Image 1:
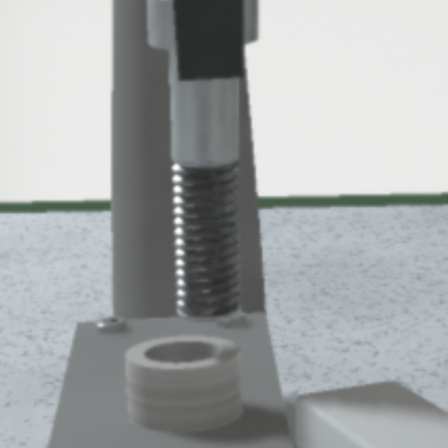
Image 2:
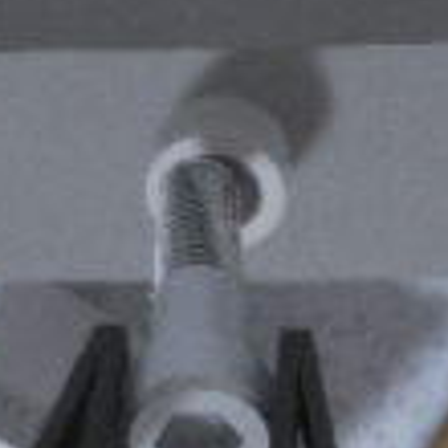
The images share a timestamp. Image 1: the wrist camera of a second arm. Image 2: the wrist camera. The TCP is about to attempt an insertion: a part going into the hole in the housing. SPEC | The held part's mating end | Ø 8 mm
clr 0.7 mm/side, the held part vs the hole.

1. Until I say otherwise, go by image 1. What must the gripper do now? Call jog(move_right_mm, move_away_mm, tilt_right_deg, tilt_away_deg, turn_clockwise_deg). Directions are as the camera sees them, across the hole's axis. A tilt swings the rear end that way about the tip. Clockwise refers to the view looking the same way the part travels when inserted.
jog(-3.4, -0.9, -1, 5, 0)
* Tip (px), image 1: (208, 311)
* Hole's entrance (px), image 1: (182, 351)
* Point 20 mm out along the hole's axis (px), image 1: (175, 187)
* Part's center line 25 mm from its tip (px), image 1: (204, 103)
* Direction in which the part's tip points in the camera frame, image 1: [0.06, 0.88, 0.47]
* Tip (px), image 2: (198, 190)
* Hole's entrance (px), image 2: (215, 194)
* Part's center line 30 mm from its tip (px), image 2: (198, 378)
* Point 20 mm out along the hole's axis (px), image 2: (197, 312)
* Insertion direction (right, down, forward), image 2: [0.00, -0.34, 0.94]
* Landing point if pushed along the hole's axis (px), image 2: (202, 166)
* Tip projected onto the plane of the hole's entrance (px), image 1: (210, 348)
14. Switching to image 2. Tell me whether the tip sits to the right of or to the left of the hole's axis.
Left
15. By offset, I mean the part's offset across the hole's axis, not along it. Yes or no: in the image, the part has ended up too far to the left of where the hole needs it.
Yes
